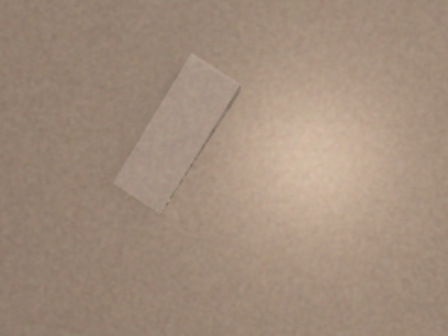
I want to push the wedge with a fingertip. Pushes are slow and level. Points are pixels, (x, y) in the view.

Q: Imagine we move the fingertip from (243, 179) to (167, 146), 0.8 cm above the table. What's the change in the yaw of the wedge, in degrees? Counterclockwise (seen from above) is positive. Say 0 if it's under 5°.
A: -35
